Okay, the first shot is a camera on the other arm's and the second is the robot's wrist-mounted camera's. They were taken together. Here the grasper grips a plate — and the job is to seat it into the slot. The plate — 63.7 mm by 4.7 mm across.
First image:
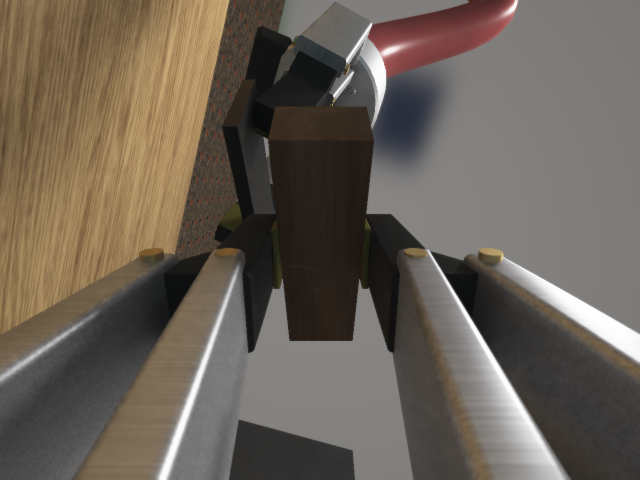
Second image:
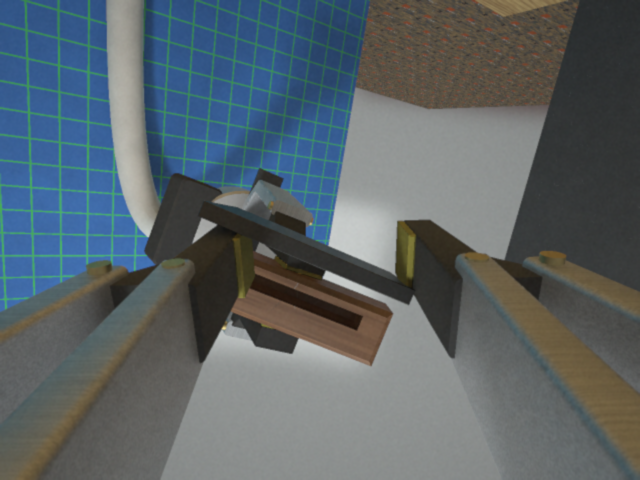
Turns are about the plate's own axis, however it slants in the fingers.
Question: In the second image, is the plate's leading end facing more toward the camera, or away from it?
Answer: Away
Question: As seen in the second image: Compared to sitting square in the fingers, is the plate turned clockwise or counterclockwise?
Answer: Clockwise
